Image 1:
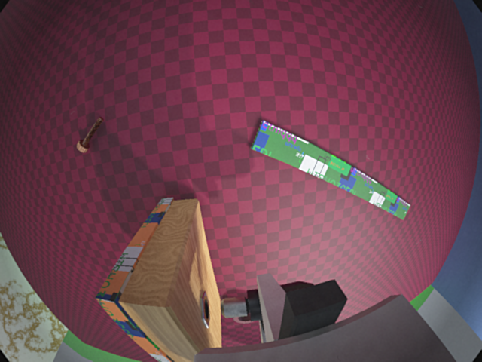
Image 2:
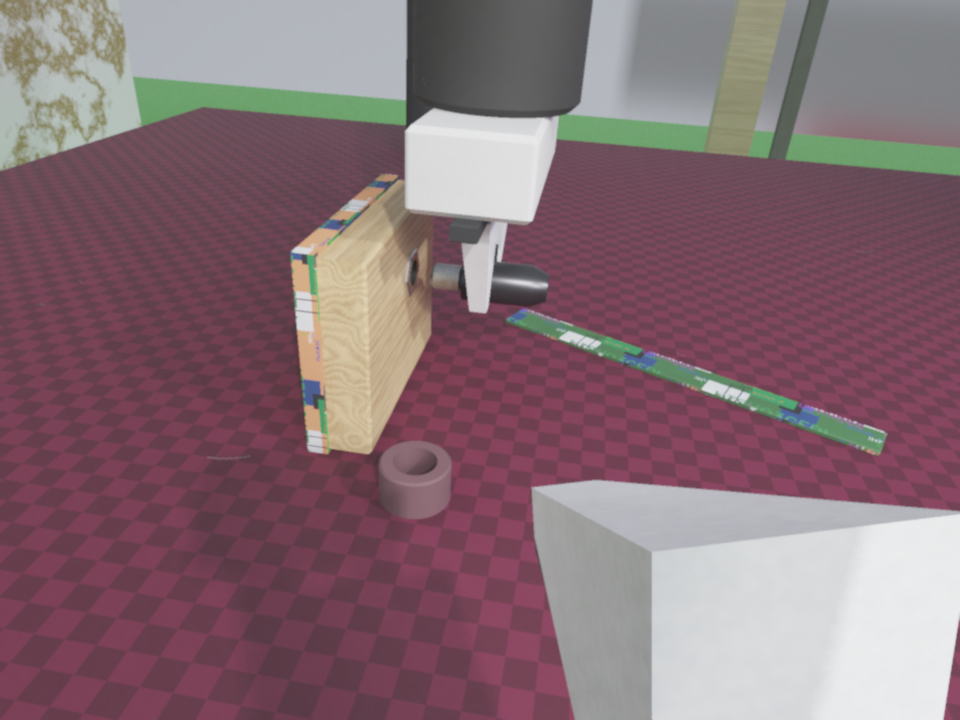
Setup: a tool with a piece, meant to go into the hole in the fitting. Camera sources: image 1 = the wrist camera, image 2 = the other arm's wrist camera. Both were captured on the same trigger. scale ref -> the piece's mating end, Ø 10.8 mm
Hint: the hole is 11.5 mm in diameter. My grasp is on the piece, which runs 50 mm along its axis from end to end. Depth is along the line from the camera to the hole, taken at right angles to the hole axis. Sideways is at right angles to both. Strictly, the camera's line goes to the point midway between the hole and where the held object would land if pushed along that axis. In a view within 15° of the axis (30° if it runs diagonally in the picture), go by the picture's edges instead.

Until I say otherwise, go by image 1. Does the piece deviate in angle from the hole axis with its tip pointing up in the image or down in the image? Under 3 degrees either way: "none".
none

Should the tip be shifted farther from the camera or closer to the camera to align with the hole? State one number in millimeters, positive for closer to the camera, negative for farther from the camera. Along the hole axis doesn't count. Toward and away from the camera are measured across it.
0.0
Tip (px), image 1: (221, 308)
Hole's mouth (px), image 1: (206, 309)
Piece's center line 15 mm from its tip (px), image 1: (250, 305)
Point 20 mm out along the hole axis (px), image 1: (245, 306)
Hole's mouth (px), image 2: (414, 272)
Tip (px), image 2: (432, 275)
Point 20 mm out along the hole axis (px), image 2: (459, 278)
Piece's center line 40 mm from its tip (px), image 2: (524, 285)
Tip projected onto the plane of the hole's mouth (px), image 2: (414, 273)
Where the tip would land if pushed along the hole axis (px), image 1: (206, 309)
